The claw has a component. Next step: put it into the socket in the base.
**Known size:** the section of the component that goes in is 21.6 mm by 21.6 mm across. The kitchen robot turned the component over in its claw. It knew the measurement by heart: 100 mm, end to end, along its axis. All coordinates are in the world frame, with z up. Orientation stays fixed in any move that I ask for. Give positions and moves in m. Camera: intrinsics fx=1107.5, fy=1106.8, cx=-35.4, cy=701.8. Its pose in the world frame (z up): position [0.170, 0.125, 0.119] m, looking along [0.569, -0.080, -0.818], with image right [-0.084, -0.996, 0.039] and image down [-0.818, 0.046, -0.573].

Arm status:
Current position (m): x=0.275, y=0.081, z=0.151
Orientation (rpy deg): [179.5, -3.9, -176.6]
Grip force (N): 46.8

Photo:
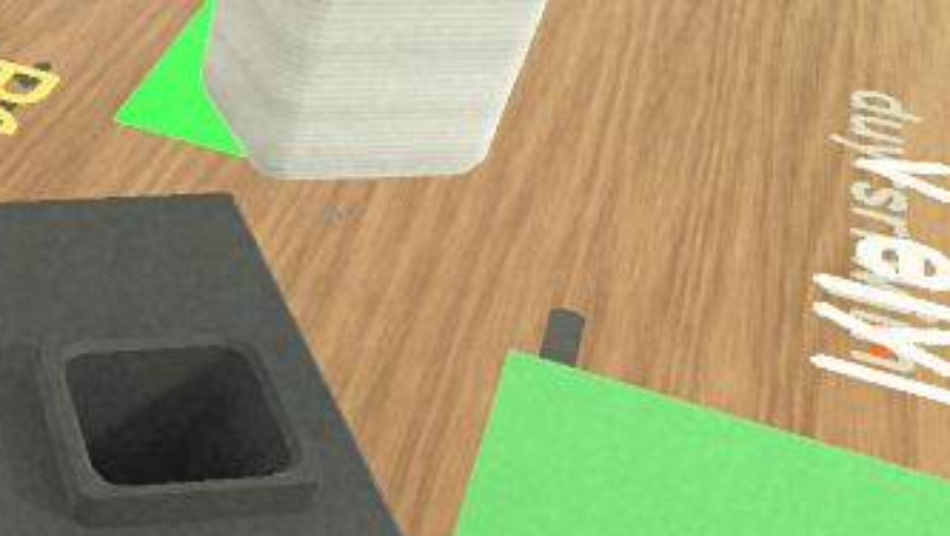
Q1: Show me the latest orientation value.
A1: [179.5, -3.9, -176.6]

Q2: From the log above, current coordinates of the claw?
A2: x=0.275, y=0.081, z=0.151
